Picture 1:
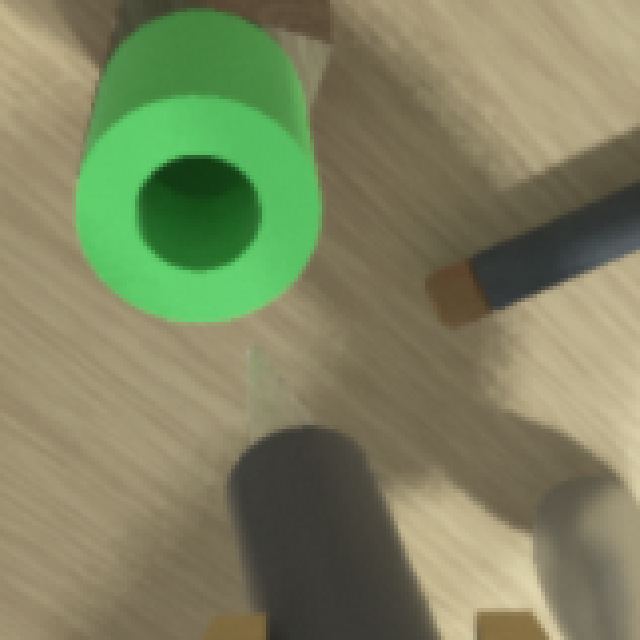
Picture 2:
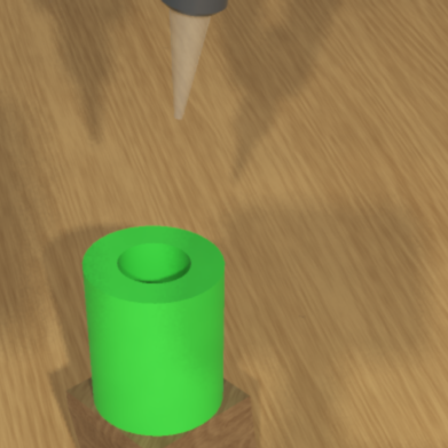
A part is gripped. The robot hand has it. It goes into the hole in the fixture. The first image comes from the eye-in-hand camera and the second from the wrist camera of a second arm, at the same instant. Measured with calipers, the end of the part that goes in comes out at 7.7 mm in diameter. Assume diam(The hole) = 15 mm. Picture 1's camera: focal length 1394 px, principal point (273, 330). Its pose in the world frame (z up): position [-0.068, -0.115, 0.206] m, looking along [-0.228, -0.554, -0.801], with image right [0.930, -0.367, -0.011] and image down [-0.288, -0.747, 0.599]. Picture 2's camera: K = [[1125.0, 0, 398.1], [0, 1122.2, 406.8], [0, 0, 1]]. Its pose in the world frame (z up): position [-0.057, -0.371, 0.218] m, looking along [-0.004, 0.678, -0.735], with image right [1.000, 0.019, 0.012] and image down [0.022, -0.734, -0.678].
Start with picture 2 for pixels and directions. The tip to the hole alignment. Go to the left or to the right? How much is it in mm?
left, 5 mm

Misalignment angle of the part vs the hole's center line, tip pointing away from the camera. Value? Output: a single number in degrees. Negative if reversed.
3.9

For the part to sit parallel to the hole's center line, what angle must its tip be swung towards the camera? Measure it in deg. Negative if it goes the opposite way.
3.9

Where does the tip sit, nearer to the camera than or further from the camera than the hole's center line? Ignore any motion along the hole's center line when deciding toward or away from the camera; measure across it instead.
nearer

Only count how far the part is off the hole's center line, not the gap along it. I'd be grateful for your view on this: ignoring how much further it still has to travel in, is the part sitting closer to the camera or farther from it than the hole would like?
closer

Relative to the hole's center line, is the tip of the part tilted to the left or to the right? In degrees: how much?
left, 6.3°

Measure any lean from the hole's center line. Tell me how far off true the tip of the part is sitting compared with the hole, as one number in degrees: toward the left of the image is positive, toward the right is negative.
6.3°
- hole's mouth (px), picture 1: (198, 214)
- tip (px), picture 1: (255, 350)
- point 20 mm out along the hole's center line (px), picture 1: (196, 291)
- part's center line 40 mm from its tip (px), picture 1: (341, 622)
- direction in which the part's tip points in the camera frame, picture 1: [-0.16, -0.47, 0.87]
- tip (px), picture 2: (178, 117)
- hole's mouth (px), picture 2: (154, 262)
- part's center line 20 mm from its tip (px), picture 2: (189, 16)
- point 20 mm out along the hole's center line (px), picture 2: (151, 177)
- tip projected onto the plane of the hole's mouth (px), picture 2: (180, 269)
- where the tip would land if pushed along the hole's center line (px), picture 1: (248, 207)
